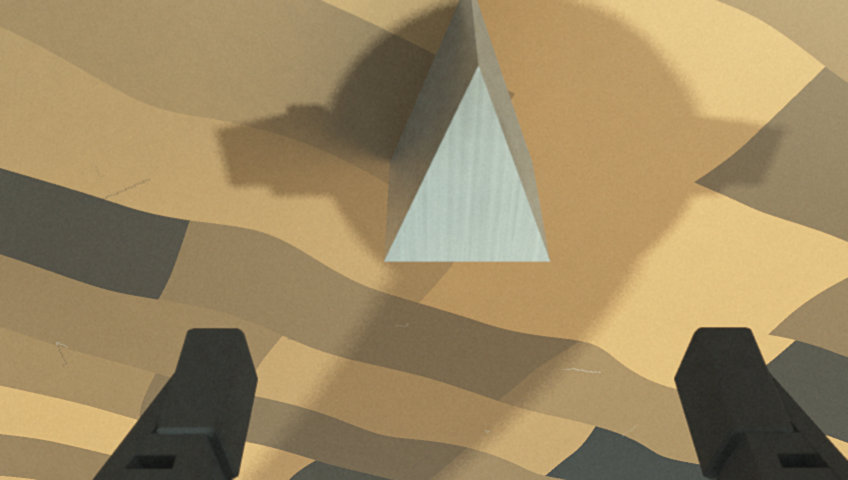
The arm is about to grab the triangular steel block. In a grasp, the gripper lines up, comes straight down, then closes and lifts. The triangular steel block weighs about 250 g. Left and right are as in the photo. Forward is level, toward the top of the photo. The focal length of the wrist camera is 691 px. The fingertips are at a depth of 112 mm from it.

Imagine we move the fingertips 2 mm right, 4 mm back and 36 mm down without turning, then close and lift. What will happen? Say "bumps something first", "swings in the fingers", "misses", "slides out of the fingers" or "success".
misses
